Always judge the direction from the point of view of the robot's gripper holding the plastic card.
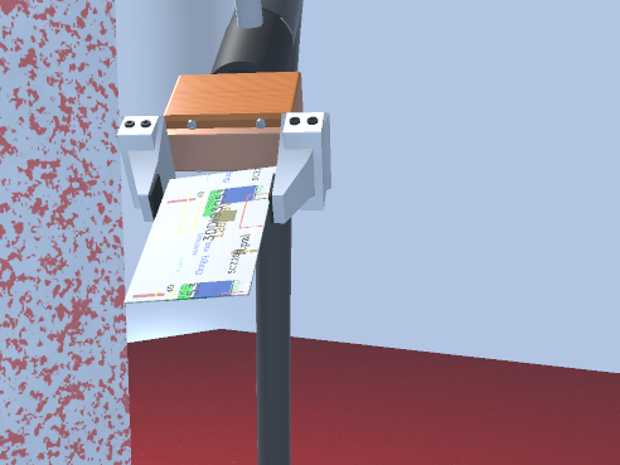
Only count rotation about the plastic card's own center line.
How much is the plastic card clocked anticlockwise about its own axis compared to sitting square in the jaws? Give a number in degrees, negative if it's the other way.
-8
